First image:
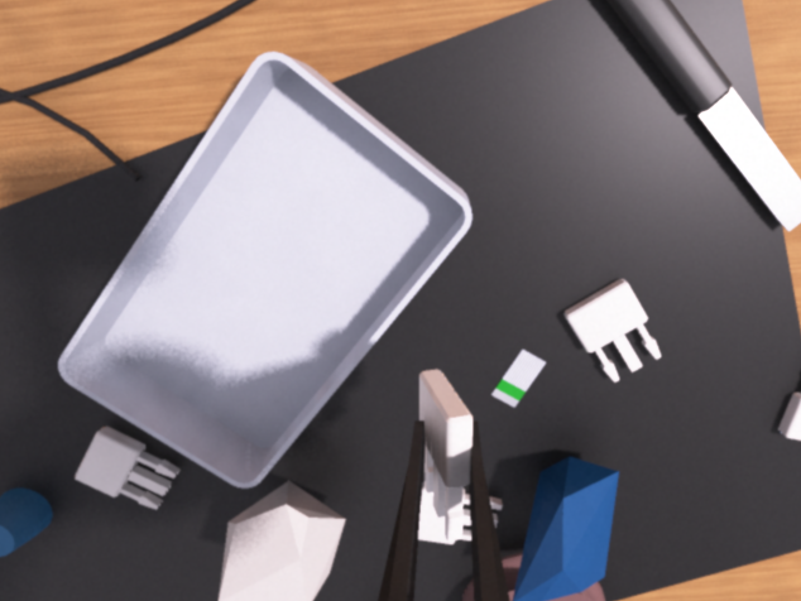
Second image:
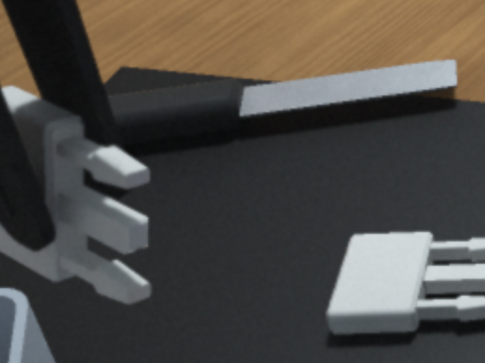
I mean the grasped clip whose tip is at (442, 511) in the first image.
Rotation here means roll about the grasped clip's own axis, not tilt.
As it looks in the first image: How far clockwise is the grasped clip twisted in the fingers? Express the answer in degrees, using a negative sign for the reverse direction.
-18.1

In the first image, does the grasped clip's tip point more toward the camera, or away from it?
Away

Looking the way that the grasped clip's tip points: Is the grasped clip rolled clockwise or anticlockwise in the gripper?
Anticlockwise

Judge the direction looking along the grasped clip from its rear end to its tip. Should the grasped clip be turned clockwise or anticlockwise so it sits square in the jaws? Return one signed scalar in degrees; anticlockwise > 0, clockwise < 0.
-18.1

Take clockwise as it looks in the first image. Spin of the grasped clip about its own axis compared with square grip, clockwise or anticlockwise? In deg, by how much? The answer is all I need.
18.1° anticlockwise
